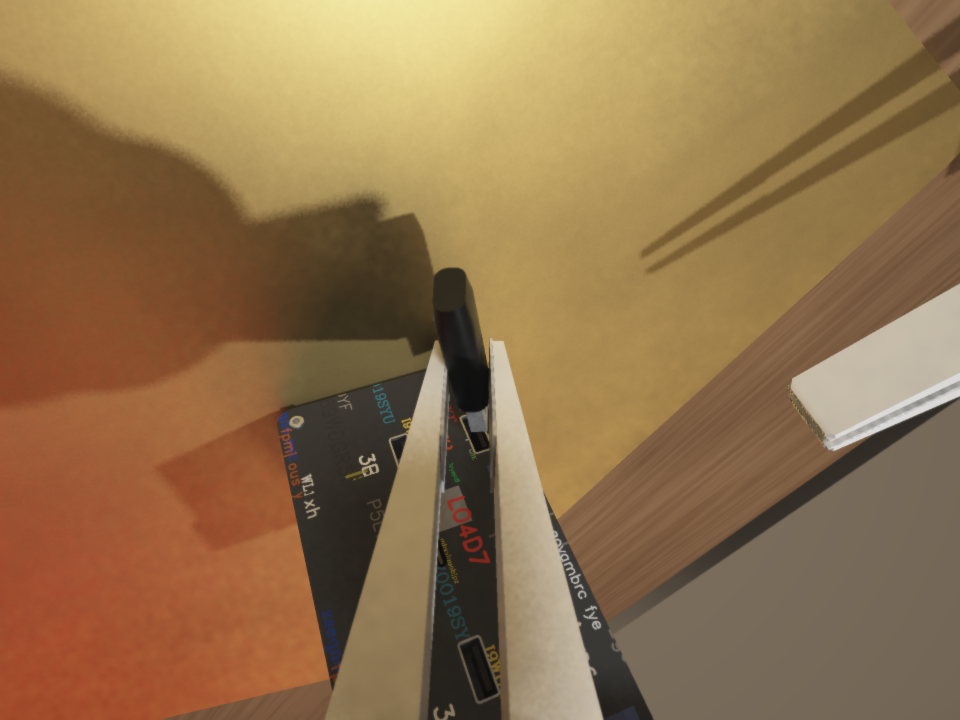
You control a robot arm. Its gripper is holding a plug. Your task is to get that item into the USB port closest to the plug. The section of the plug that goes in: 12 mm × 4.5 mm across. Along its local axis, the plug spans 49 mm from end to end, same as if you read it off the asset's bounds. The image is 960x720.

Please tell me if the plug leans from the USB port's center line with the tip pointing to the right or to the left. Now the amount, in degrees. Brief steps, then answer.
Tip at (479, 412)
30 mm back along its center line: (462, 345)
If it were straight, that would be at (481, 341)
The difference has a component of 18.7 px to the left
At about 4.3 px/mm, that's 18.7 / 4.3 = 4.3 mm
Its rear end leans asin(4.3 / 30) = 8° that way, so its tip points to the right
So: right, 8°
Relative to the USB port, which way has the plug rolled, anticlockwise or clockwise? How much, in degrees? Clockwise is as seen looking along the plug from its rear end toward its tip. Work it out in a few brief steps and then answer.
Across its tip, its midline runs from (470, 413) to (487, 412)
Matched to the USB port, that would run from (471, 415) to (486, 409)
So it's rolled about 21° clockwise
So: clockwise, 21°
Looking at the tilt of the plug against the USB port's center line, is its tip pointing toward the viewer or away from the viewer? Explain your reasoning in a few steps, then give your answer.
If it were straight, the plug would be seen about 33° from end-on
It's seen about 32° from end-on
Its rear end leans 33 - 32 = 1° toward the viewer, so its tip points away from the viewer
So: away
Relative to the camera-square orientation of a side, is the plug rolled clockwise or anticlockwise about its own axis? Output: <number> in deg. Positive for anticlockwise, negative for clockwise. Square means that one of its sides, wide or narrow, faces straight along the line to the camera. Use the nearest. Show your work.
Across its tip, its midline runs from (470, 413) to (487, 412)
Square to the camera, that would run from (471, 414) to (487, 410)
So it's rolled about 11° clockwise
So: -11
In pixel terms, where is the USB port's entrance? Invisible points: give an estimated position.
(476, 432)
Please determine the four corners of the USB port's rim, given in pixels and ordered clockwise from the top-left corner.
(460, 417), (476, 413), (491, 447), (475, 452)
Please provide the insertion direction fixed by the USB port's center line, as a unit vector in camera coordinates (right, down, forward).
[-0.02, 0.62, 0.78]
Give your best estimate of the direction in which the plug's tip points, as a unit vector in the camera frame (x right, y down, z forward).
[0.12, 0.59, 0.79]
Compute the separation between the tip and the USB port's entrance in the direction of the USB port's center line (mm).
9.6 mm
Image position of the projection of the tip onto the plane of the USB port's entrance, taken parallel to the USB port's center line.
(478, 431)
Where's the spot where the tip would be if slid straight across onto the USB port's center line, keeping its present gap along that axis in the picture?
(476, 413)
